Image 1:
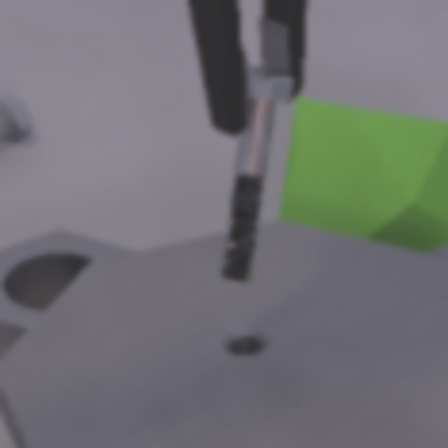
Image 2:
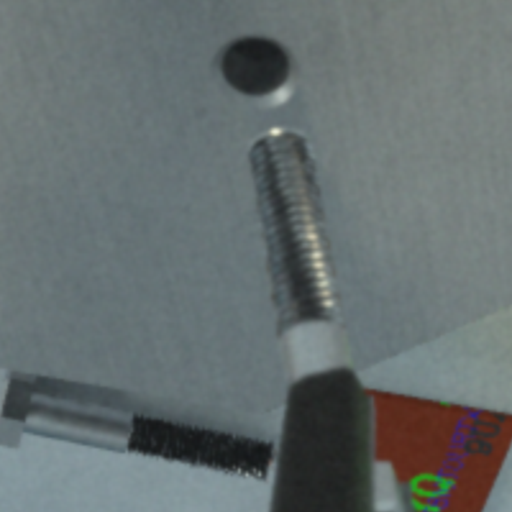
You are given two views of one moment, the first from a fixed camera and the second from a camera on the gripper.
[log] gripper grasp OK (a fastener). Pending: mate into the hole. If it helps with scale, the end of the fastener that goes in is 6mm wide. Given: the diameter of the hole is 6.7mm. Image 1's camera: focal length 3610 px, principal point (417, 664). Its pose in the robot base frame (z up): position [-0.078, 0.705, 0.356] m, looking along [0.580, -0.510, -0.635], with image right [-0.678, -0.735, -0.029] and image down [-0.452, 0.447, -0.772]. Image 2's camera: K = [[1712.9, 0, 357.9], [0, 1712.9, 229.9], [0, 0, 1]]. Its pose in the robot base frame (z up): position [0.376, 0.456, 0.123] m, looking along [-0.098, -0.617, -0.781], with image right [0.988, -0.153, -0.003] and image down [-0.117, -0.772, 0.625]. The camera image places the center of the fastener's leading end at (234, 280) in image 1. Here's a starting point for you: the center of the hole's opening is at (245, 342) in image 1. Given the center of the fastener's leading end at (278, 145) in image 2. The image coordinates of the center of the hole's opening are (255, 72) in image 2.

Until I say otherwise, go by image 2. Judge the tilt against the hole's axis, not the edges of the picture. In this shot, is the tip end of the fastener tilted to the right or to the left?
It's tilted to the left.

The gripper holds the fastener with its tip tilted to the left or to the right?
The tip is tilted to the left.

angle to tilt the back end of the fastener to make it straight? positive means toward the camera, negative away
+19°

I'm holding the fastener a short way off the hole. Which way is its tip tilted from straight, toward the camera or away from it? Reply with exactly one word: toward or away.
toward

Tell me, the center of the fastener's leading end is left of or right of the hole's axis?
Right
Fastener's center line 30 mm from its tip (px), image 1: (258, 116)
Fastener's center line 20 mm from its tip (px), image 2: (312, 336)
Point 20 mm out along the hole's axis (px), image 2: (243, 198)
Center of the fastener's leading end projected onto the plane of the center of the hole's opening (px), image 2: (283, 73)
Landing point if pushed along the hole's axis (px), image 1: (238, 335)

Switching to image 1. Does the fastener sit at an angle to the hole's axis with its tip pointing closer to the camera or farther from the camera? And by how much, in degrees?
Closer, 19 deg

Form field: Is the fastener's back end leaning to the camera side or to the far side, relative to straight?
The back end leans 19° to the far side.

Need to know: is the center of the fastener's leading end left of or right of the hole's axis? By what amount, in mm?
Left, 1.3 mm

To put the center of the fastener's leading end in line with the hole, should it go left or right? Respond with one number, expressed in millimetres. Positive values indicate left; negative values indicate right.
-1.3
